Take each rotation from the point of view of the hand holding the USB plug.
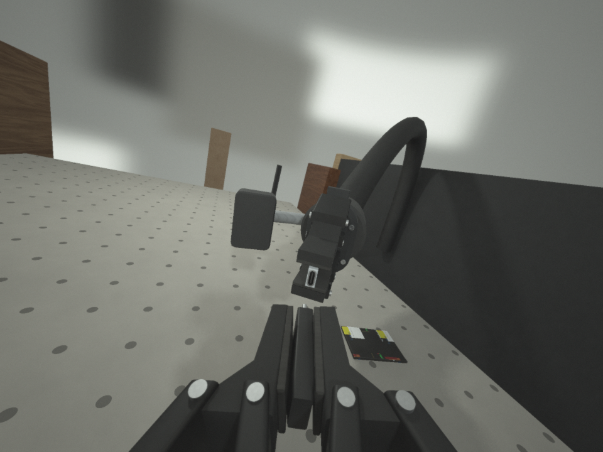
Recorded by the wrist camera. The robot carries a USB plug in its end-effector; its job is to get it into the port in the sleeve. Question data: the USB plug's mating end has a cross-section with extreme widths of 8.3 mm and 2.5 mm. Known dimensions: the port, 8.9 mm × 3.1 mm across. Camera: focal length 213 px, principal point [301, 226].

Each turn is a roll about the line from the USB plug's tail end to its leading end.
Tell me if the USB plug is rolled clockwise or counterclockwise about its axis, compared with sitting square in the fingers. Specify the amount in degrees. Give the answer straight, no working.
Clockwise, 7°

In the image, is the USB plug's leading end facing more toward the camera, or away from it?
Away
